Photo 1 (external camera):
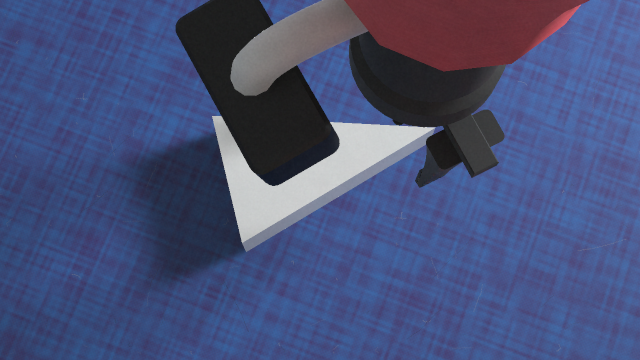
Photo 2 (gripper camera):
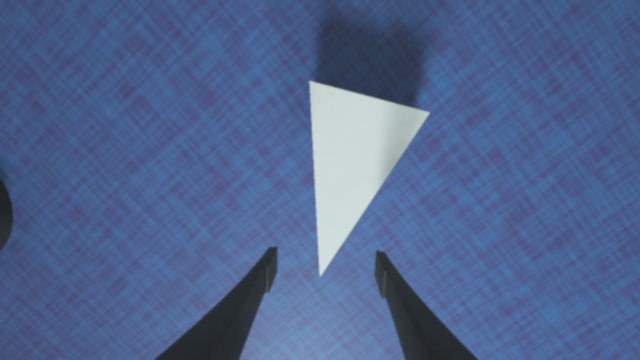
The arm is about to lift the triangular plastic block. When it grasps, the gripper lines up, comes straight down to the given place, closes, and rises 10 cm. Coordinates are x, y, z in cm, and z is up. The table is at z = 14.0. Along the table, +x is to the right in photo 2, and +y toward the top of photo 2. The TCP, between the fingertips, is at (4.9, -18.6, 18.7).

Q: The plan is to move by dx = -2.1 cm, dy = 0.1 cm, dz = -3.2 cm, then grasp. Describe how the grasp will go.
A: A finger hits the triangular plastic block on the way in.

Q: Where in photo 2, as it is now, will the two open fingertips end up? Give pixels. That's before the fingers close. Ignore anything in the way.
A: (254, 234) and (334, 237)

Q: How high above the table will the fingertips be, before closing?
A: 1.4 cm
